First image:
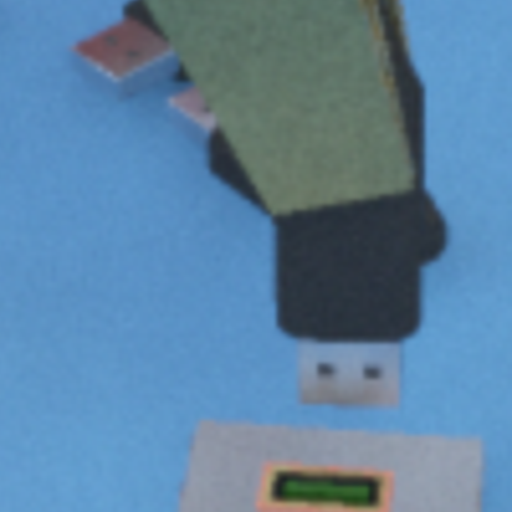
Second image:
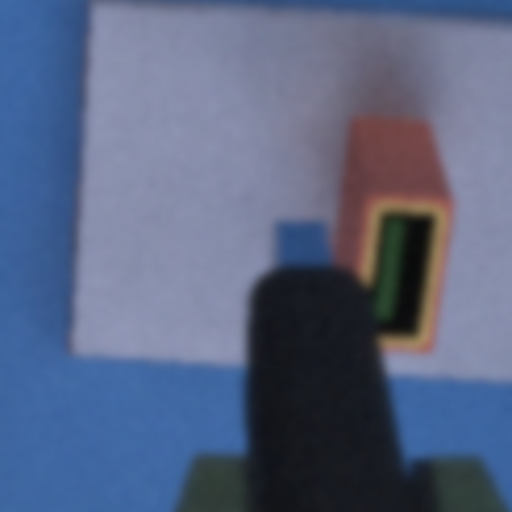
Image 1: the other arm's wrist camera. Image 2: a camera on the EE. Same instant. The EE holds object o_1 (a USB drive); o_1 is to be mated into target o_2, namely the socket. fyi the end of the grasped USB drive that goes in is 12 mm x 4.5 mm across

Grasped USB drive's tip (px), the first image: [350, 394]
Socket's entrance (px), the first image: [325, 489]
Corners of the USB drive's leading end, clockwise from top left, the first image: [299, 380], [402, 383], [400, 409], [297, 406]
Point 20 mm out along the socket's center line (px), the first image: [323, 360]
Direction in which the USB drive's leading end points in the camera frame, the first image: [0.04, 0.76, 0.65]
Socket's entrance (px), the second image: [400, 275]
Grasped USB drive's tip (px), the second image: [296, 283]
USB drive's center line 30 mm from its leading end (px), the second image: [323, 481]
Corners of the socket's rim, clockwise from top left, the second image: [380, 209], [438, 212], [420, 340], [363, 336]
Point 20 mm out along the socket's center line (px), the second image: [427, 394]
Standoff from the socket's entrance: 6 mm
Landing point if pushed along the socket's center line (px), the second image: [292, 249]
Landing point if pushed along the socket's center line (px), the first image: [350, 433]
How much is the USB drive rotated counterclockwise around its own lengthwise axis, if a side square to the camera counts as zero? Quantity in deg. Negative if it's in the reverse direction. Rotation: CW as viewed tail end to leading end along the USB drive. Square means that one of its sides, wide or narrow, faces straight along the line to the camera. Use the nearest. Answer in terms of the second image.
-9.1
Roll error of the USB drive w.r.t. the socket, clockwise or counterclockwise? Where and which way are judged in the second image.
Counterclockwise
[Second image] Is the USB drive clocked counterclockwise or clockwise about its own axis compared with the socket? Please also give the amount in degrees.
Counterclockwise, 3.2°
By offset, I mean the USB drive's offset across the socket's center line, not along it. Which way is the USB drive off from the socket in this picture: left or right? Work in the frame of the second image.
left
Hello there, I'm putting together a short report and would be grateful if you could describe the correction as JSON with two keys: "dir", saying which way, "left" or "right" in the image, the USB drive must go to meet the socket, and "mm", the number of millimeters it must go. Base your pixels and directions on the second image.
{"dir": "right", "mm": 9}
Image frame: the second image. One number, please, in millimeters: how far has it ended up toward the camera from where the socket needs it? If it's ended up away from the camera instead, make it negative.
+4 mm
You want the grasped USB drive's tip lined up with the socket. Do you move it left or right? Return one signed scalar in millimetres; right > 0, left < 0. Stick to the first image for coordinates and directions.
-3
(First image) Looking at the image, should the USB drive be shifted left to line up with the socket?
Yes
